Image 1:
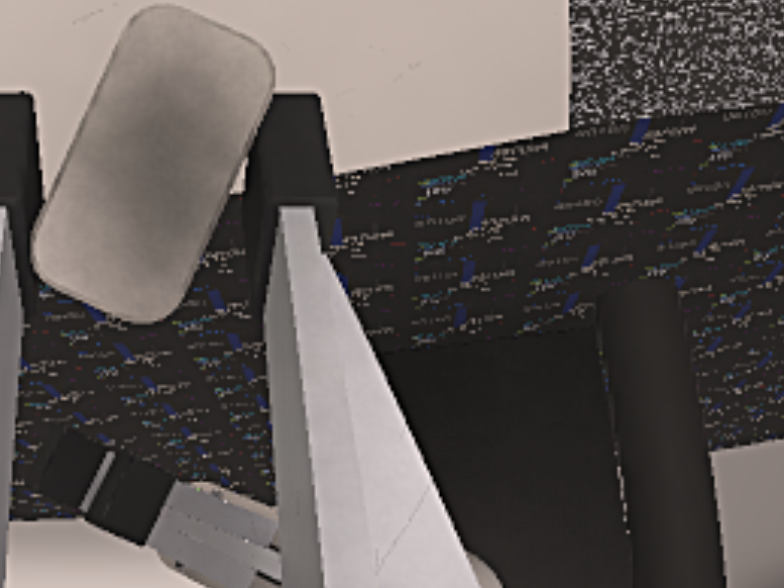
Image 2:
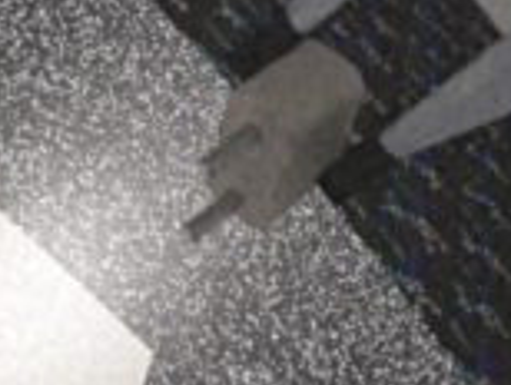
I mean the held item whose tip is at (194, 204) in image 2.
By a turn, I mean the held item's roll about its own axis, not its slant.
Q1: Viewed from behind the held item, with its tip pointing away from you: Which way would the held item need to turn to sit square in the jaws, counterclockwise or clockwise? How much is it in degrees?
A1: 24° counterclockwise
